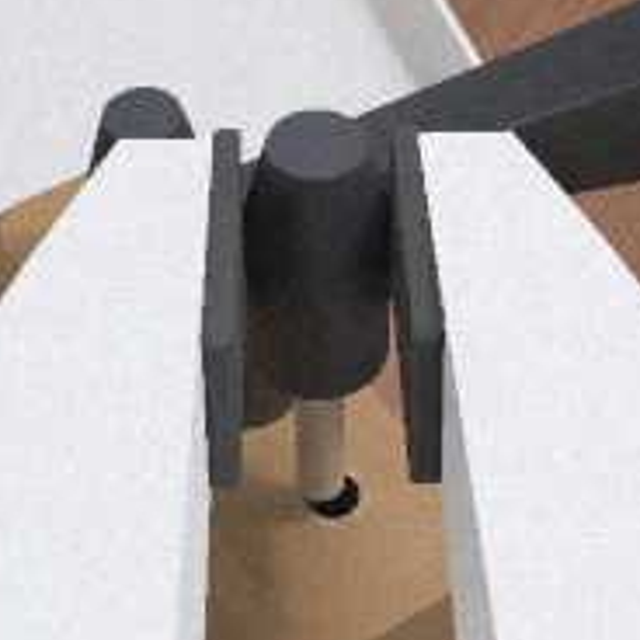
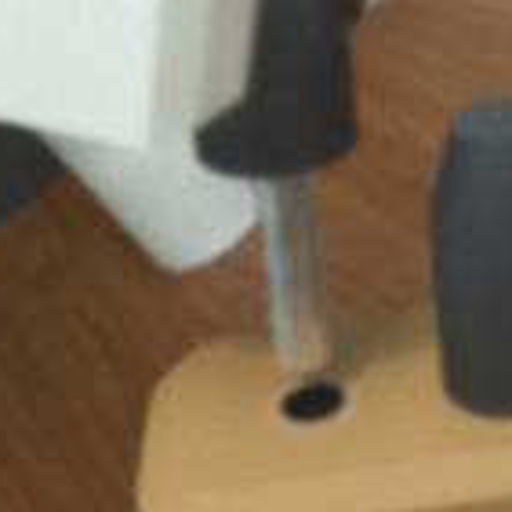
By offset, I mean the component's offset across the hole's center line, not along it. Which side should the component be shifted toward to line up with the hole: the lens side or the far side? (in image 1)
the far side

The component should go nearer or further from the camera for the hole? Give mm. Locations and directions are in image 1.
Further, 1 mm.

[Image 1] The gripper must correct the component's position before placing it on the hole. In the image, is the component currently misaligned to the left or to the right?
To the left

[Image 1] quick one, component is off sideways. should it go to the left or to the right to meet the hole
to the right

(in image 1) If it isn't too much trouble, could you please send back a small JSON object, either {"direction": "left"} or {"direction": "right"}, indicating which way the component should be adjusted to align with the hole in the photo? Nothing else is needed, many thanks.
{"direction": "right"}
